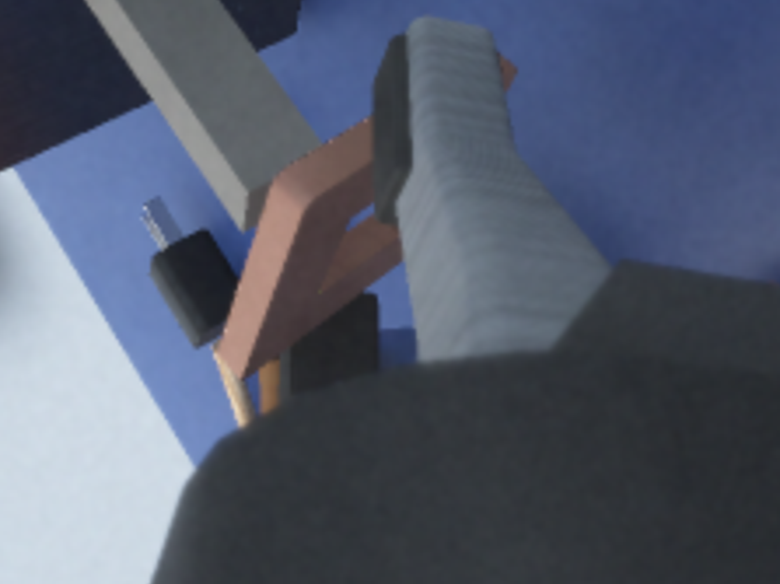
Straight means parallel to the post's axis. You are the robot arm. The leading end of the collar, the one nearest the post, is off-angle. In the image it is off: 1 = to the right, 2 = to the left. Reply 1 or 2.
2

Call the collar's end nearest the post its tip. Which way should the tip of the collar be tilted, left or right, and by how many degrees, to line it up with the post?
Right, 11 degrees

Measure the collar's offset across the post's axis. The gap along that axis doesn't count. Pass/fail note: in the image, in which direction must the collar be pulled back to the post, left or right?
Left

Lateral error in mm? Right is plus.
6.0 mm

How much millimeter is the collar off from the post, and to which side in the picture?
6.0 mm to the right
